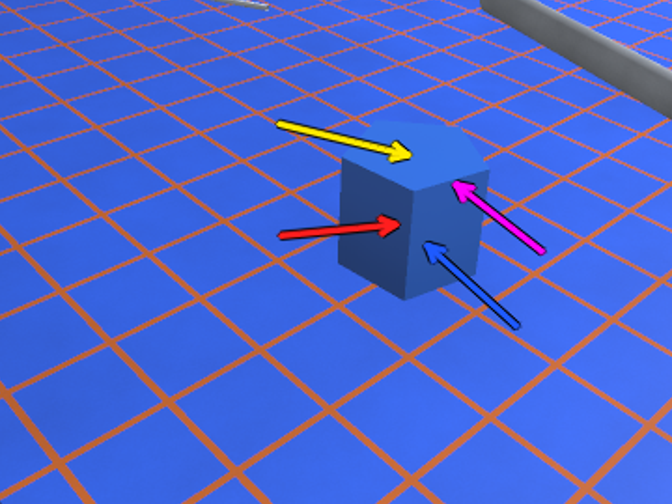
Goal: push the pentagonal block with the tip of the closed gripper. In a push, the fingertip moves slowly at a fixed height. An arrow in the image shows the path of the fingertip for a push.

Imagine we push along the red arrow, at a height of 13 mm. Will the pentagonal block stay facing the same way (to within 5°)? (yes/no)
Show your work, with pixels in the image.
The push goes from (281, 235) to (396, 224).
In the image, it goes mostly right.
The center of mass is at (411, 205). Projected to the push's height, it's at (409, 226).
The push's line passes through the center of mass.
Pushing right, through the center of mass, slides it with almost no turn.
Answer: yes
